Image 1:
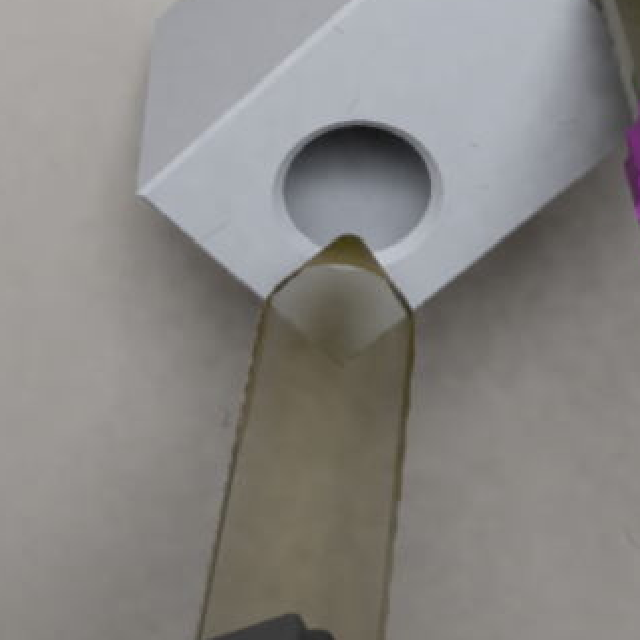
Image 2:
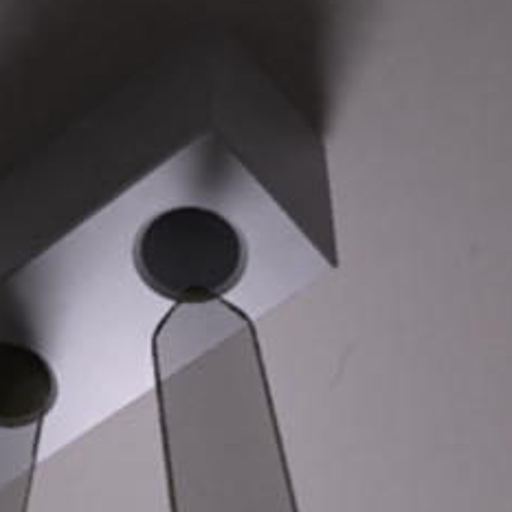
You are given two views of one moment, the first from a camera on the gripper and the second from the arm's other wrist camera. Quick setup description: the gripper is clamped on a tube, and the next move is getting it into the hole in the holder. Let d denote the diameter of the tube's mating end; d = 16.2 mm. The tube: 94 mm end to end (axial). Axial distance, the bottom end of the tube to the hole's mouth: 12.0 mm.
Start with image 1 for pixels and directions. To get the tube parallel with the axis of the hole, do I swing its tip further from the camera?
Yes

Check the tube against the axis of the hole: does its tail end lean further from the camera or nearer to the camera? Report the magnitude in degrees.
2° further

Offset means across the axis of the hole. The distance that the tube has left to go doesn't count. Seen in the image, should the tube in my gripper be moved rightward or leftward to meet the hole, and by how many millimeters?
Rightward, 1 mm

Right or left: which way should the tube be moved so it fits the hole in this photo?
right

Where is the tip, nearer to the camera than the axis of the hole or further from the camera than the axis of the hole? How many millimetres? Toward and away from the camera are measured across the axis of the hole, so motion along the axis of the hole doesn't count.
0 mm

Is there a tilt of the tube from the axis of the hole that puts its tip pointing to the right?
Yes
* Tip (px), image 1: (349,250)
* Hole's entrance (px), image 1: (357,196)
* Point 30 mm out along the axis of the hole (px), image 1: (367,346)
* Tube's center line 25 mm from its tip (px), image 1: (328,391)
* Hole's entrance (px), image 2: (190,254)
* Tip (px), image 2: (195,295)
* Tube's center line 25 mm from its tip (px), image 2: (211,383)
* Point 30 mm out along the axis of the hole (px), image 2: (184,358)
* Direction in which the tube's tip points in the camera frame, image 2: [-0.12, -0.57, 0.81]
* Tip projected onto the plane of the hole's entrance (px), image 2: (197,257)
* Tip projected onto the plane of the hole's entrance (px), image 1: (346,194)
